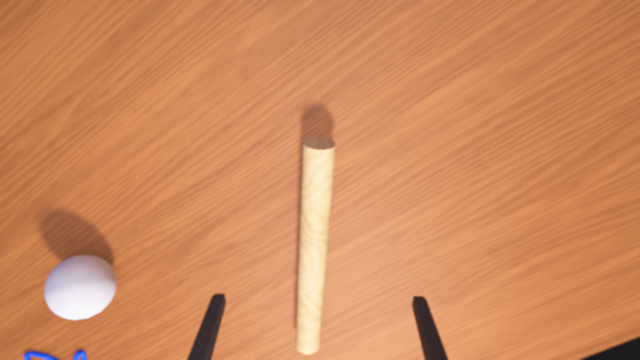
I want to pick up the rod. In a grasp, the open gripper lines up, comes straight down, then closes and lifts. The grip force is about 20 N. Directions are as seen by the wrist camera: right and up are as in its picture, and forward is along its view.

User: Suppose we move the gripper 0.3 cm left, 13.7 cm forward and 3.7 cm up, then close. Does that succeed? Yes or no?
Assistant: Yes

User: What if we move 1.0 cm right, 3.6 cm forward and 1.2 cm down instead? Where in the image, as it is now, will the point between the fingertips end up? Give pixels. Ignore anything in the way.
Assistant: (342, 301)

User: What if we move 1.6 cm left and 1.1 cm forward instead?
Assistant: (274, 290)
